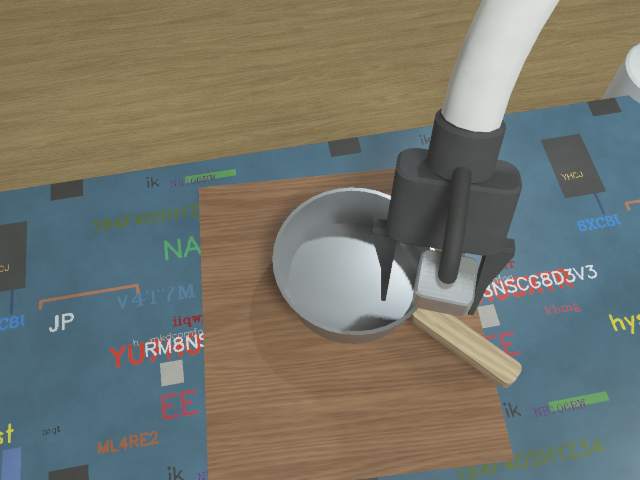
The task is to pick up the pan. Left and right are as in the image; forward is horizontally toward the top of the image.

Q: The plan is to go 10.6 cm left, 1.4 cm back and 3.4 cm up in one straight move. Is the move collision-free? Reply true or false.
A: false
